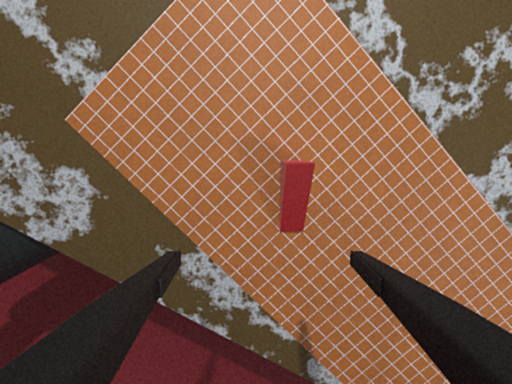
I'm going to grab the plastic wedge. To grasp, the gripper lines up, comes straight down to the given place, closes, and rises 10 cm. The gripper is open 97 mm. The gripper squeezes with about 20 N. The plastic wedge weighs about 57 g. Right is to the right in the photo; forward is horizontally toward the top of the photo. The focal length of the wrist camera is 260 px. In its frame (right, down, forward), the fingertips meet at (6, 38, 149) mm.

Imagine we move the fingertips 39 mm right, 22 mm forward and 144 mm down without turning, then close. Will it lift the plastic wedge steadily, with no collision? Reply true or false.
true
